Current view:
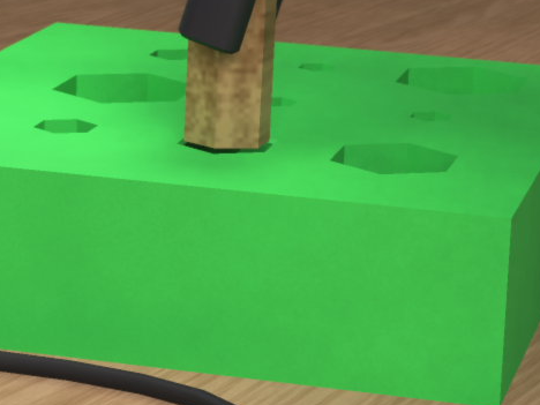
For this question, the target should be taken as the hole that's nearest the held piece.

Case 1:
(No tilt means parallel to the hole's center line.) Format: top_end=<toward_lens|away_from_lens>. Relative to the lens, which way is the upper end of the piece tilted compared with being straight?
top_end=away_from_lens
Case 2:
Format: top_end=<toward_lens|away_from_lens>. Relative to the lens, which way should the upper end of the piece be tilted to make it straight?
top_end=toward_lens
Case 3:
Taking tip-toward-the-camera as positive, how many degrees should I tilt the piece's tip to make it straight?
-3 degrees
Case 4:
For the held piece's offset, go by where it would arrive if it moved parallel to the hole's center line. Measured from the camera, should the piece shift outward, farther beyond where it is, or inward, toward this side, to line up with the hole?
Outward
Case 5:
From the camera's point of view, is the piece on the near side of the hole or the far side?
The near side.
